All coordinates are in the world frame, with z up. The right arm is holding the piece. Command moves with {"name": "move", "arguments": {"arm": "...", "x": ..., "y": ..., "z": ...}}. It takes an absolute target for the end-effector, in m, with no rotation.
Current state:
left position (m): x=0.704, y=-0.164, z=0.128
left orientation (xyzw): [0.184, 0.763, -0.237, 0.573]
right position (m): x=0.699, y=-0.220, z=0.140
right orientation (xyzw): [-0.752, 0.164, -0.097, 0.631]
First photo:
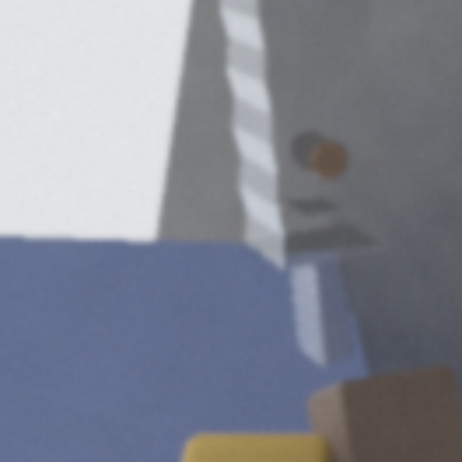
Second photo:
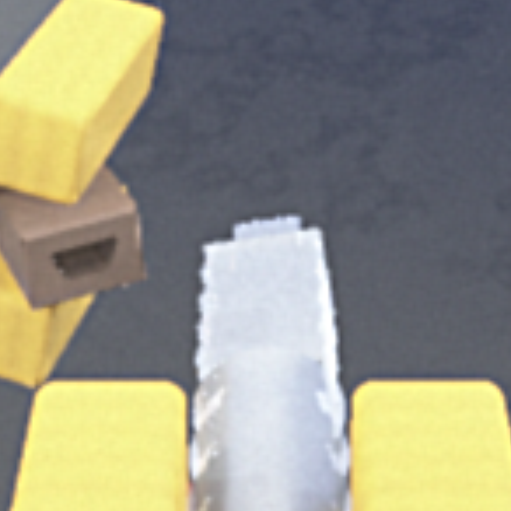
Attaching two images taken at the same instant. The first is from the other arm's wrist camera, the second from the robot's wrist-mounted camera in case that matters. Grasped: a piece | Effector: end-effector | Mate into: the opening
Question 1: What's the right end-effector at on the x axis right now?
0.699
